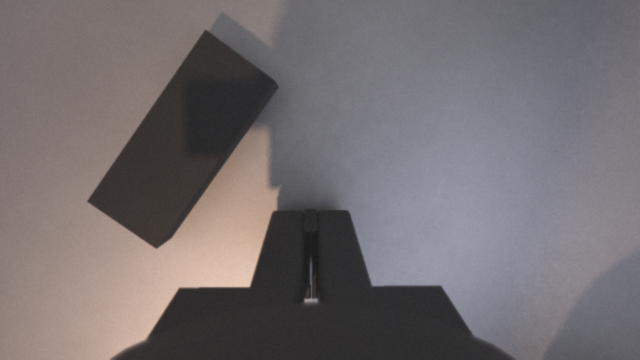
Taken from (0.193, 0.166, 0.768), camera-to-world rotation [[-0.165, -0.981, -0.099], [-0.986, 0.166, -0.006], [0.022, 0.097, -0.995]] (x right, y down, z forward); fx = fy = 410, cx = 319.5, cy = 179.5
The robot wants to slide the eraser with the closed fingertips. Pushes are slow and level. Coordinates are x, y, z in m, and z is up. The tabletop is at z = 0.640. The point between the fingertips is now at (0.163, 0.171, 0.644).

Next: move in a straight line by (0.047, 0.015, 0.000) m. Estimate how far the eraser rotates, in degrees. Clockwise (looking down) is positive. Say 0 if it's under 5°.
-35

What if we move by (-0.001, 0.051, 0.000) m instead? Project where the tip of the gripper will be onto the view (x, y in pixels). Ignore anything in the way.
(149, 271)
